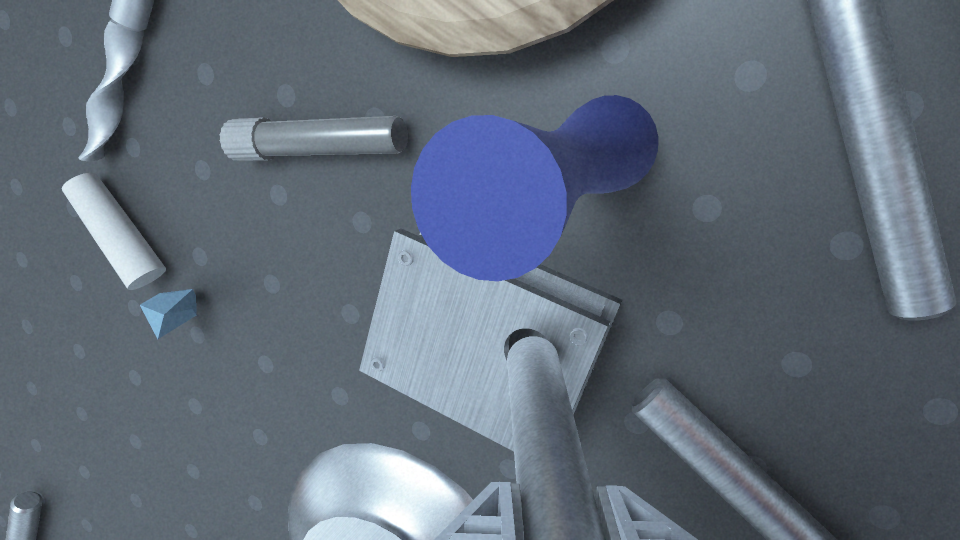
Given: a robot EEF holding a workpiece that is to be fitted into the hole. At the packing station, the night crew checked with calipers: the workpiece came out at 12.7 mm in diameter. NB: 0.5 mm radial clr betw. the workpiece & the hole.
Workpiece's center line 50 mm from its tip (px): (553, 485)
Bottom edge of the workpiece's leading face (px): (531, 376)
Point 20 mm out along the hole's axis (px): (501, 386)
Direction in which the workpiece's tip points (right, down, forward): [0.00, -0.30, 0.95]
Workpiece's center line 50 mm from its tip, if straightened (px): (446, 468)
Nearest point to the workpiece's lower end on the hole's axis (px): (522, 361)
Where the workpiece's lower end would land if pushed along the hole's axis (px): (538, 349)
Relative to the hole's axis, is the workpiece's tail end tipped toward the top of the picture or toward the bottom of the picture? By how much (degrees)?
Down, 1°
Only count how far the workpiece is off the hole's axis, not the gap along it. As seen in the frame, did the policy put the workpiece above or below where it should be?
Above
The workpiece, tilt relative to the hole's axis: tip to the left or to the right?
Left
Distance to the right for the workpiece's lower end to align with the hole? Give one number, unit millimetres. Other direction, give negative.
-2.7
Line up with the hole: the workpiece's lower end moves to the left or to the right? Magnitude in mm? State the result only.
Left, 2.7 mm
